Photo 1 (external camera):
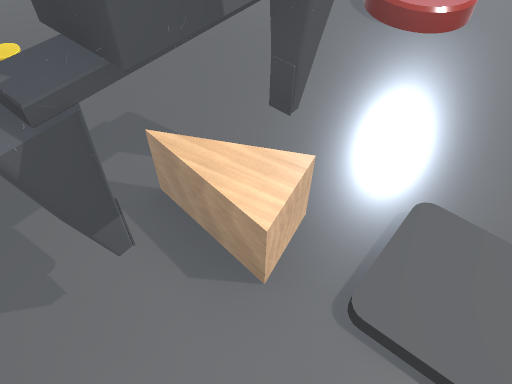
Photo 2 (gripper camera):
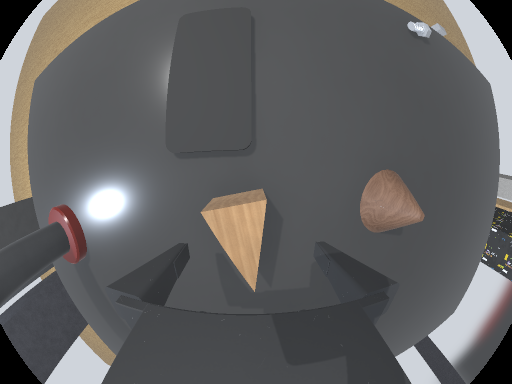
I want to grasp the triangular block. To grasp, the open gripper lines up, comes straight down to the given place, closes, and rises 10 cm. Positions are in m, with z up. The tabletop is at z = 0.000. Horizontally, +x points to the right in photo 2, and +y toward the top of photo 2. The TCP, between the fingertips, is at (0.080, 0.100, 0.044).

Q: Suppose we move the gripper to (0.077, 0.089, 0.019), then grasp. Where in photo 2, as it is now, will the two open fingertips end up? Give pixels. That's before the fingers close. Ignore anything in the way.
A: (195, 247) and (299, 246)

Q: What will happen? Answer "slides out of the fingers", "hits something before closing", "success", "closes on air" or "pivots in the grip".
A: success

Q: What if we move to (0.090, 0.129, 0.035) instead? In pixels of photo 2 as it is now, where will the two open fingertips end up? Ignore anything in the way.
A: (201, 209) and (326, 208)

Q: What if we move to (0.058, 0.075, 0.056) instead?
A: (163, 283) and (285, 288)

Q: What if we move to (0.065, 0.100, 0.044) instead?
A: (170, 248) and (294, 250)

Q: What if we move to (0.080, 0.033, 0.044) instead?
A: (202, 311) and (302, 310)
